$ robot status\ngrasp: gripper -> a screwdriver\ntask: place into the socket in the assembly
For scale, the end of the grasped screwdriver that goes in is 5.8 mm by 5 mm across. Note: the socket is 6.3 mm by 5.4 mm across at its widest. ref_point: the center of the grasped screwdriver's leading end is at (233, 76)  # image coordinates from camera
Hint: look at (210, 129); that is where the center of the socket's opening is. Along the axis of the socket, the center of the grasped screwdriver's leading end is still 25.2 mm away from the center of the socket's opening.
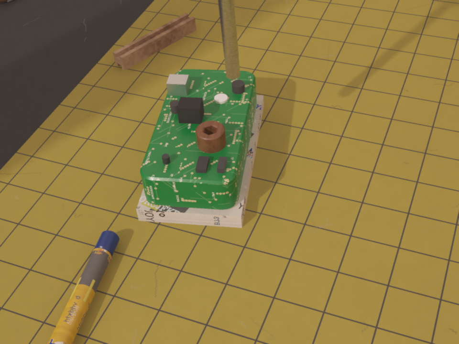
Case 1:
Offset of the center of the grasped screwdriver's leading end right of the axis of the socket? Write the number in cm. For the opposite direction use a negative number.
1.2
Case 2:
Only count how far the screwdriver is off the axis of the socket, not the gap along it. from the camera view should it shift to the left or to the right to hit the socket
to the left
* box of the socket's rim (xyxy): [203, 125, 216, 134]
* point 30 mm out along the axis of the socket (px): (203, 71)
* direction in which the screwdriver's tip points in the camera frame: [0.08, 0.73, 0.67]
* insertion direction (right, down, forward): [0.06, 0.72, 0.69]
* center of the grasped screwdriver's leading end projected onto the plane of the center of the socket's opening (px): (237, 124)
